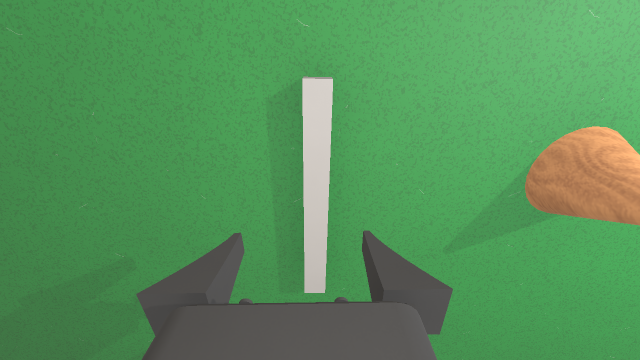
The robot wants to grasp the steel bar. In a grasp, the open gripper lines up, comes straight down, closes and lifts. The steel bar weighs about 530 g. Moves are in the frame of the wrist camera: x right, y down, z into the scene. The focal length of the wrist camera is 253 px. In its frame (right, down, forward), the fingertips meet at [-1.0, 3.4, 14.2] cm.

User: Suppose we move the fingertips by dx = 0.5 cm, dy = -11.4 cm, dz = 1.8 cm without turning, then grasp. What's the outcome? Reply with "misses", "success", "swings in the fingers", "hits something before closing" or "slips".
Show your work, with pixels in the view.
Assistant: Open fingertips: [259, 54] and [365, 53]
Their height above the table: 1.2 cm
Way in: clear.
Between the pads: nothing. They close 0.7 cm to the side of it.
Answer: misses

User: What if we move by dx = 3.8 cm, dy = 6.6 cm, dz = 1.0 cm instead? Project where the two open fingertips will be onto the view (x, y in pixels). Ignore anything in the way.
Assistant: [311, 348] and [422, 346]

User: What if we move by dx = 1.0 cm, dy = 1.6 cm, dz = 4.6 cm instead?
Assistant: [275, 248] and [365, 247]

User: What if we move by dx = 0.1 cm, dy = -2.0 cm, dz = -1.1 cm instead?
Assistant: [239, 208] and [368, 205]

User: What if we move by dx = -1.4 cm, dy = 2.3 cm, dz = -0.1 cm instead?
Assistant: [217, 284] and [337, 282]

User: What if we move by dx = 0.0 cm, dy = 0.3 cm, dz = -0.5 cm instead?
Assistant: [239, 250] and [364, 248]

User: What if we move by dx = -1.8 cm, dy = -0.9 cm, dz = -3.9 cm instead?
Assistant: [168, 243] and [333, 240]

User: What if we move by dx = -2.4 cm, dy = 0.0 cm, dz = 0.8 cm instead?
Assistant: [206, 238] and [319, 236]
